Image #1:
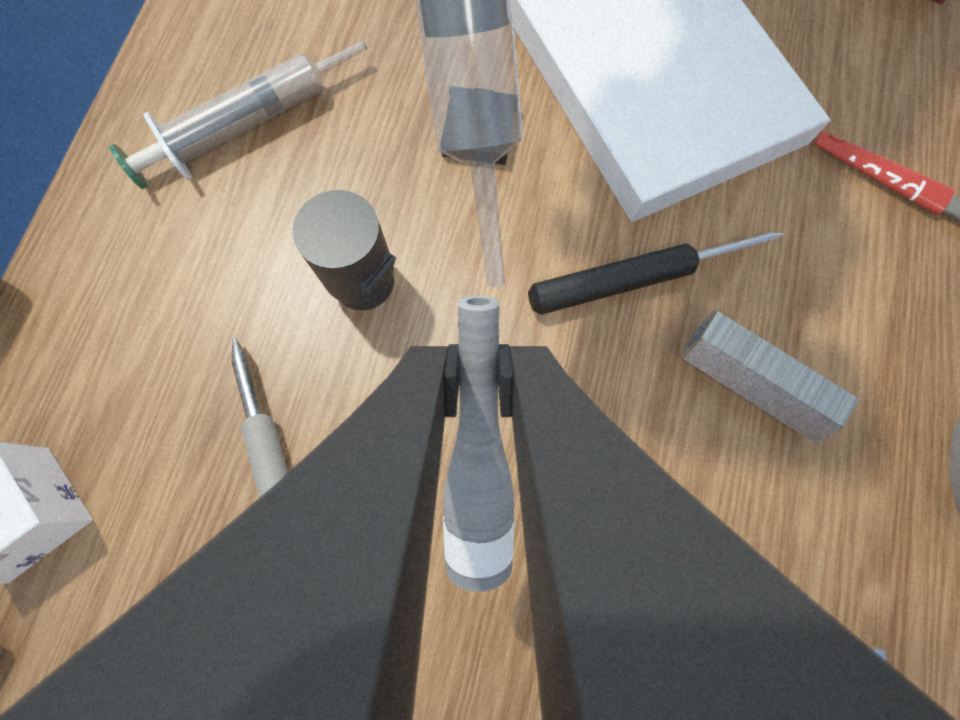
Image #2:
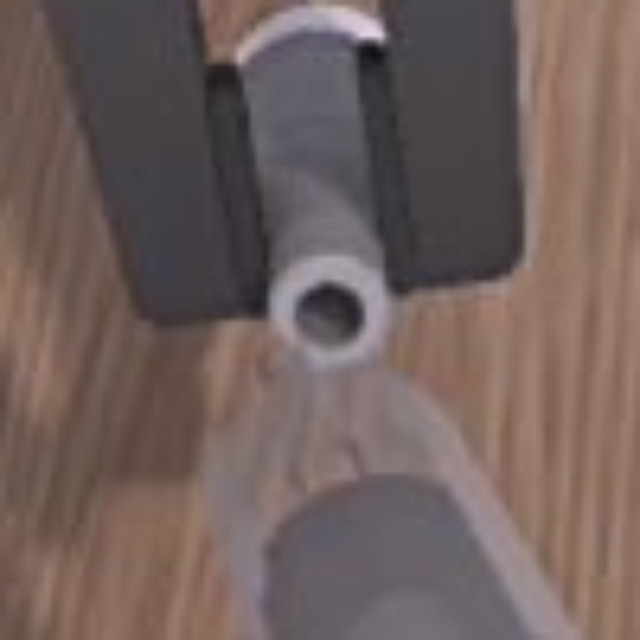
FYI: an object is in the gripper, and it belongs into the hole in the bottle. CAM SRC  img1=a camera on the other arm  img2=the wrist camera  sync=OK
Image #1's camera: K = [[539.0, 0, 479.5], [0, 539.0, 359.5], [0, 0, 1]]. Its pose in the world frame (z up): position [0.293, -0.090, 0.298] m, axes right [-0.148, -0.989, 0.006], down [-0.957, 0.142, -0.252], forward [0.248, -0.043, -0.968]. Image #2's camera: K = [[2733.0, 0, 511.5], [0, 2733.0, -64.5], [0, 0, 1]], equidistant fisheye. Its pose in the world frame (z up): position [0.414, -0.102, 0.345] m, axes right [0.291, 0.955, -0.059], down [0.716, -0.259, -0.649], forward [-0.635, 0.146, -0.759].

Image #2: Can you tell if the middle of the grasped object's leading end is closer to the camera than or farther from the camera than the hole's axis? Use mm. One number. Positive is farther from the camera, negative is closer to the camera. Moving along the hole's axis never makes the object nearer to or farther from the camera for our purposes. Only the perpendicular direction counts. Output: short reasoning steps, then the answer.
Image #2: tip at (281, 362), hole at (329, 316)
Image #1: tip at (496, 284), hole at (478, 301)
Let g be the gap along the axis, d the offset away from image #2's camera, and s the offset to the right in image #2
s ≈ -2.8 mm
In image #2 it looks 2.6 mm out along the axis: 0.3 g + 0.95 d + 0.03 s = 2.6
In image #1 it looks 3.0 mm out along the axis: 0.95 g + 0.31 d + 0.04 s = 3.0
Solving: g = 2.6 mm, d = 2.0 mm
Answer: 2.0

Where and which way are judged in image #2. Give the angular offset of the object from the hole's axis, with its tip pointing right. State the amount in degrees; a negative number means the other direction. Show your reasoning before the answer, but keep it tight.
Tip at (281, 362)
30 mm back along its center line: (356, 538)
If it were straight, that would be at (281, 563)
The difference has a component of 76.0 px right
At about 21.04 px/mm, that's 76.0 / 21.04 = 3.6 mm
Its rear end leans asin(3.6 / 30) = 7° that way, so its tip points left
Answer: -7

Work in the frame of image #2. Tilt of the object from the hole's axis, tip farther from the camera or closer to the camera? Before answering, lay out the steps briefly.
Tip at (281, 362)
30 mm back along its center line: (356, 538)
If it were straight, that would be at (281, 563)
The difference has a component of 22.1 px closer to the camera
At about 19.28 px/mm, that's 22.1 / 19.28 = 1.1 mm
Its rear end leans asin(1.1 / 30) = 2° that way, so its tip points farther from the camera
Answer: farther

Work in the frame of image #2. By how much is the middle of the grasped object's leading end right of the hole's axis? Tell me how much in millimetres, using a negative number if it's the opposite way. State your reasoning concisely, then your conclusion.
Tip at (281, 362), hole at (329, 316)
Gap along the axis ≈ 2.6 mm
Pushed straight in, it lands at (281, 348)
Its miss has a component of 48.1 px left
Scale that way ≈ 17.0 px/mm
Offset = 48.1 / 17.0 = 2.8 mm
Answer: -2.8
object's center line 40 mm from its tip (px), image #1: (464, 16)
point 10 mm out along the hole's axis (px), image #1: (478, 244)
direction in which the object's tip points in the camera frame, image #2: [-0.20, -0.13, 0.97]
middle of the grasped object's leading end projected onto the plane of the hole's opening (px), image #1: (496, 298)

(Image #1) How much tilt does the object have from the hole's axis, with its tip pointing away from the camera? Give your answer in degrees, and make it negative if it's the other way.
1

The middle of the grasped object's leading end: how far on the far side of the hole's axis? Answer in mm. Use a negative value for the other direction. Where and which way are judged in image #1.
1.6

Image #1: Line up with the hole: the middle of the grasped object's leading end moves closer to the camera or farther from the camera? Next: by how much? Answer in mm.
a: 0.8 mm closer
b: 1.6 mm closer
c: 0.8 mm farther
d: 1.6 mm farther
b
